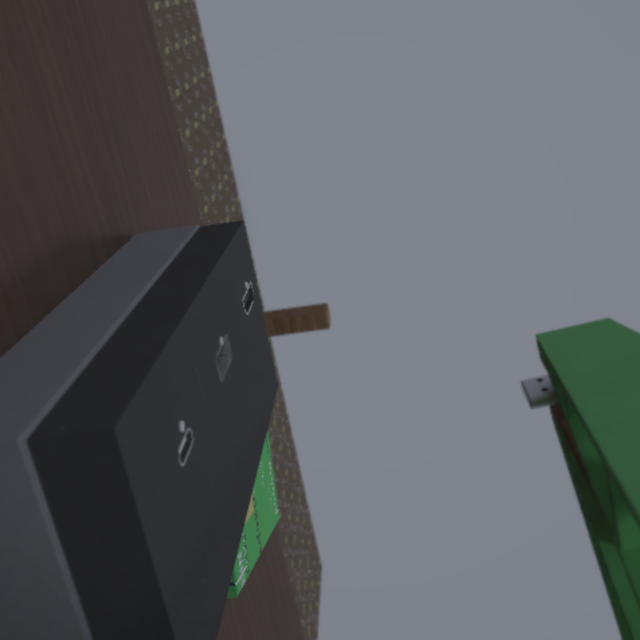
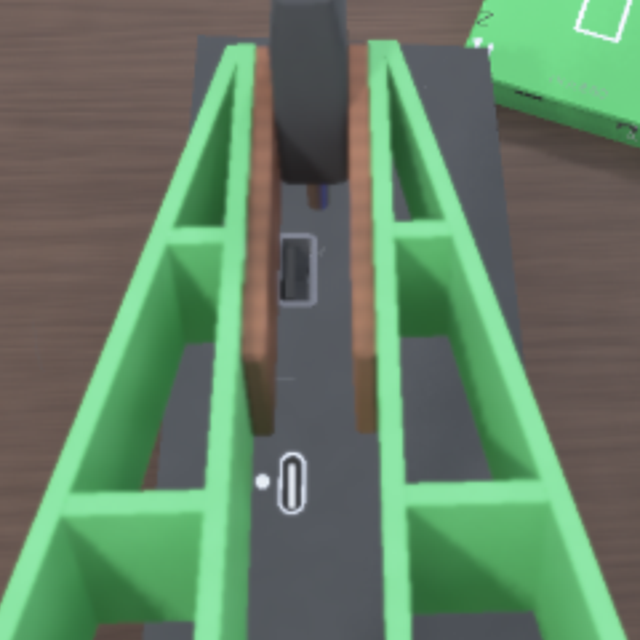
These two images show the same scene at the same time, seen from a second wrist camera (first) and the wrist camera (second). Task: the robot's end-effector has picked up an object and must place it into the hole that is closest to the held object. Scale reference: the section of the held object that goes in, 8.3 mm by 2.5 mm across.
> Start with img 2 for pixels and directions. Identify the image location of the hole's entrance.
(292, 483)

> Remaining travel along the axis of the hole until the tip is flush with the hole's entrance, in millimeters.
63 mm

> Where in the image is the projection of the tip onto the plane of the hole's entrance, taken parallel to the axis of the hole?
(294, 461)

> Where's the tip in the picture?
(318, 183)

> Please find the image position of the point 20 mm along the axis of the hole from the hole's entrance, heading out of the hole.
(298, 408)

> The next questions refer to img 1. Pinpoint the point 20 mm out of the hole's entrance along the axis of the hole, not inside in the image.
(292, 432)

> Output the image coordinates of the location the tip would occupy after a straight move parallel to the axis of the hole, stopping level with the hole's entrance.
(190, 438)

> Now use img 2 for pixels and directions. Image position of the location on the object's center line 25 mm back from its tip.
(308, 27)

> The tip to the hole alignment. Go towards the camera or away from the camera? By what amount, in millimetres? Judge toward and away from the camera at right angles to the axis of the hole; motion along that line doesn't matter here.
Towards, 3 mm

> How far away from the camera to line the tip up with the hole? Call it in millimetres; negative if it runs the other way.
-3

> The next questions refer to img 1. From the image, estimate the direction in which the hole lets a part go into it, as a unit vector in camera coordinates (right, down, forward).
[-0.99, 0.14, 0.06]

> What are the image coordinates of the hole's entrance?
(185, 446)

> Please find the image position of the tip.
(525, 394)

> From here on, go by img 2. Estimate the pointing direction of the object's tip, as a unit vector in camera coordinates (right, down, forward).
[0.02, 0.72, 0.69]

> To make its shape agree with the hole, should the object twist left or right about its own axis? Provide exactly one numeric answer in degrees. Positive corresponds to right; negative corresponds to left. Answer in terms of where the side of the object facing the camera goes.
0

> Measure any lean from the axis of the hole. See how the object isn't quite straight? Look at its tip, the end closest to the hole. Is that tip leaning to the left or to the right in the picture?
Right

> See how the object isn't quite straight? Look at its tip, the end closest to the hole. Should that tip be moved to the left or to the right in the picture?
Left
